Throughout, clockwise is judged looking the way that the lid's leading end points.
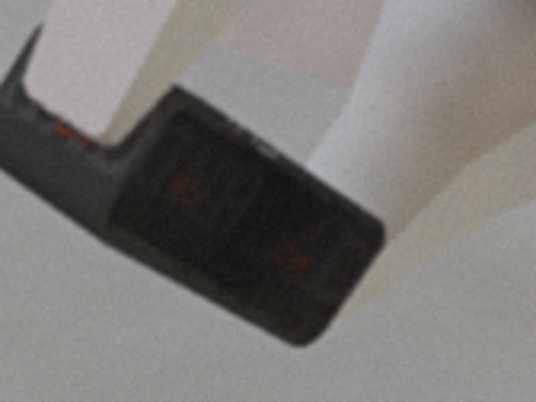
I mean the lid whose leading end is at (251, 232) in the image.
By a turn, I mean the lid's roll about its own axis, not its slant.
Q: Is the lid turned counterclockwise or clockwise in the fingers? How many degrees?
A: 8° clockwise
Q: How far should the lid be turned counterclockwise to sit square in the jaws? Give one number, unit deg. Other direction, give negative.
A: 8
